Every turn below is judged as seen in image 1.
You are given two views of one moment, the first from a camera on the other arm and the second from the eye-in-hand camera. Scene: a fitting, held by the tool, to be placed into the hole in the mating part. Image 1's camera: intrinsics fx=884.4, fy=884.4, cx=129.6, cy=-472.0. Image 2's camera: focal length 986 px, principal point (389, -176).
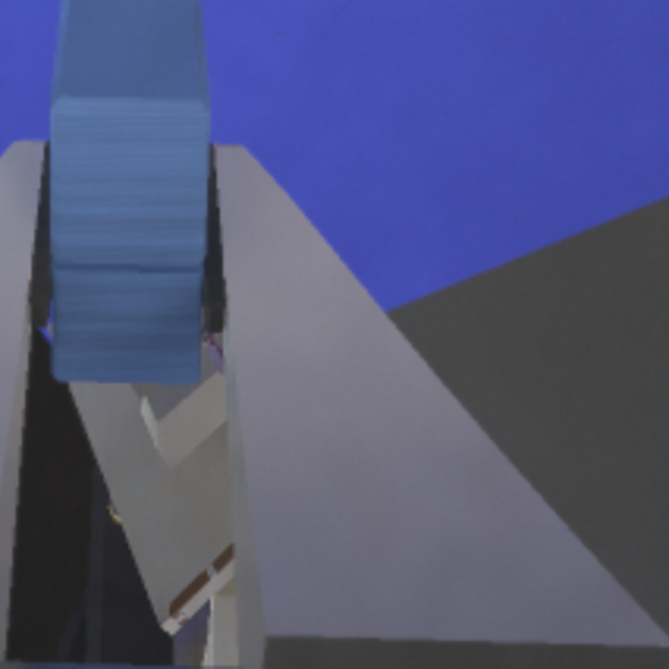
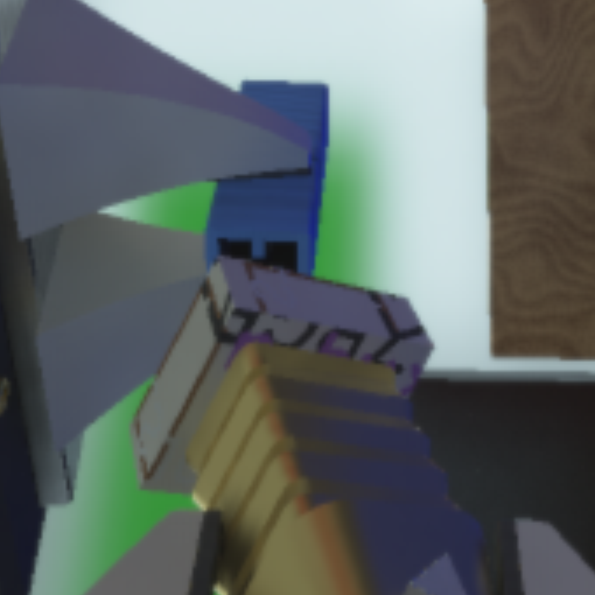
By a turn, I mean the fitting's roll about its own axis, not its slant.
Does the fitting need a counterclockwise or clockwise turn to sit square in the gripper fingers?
Clockwise
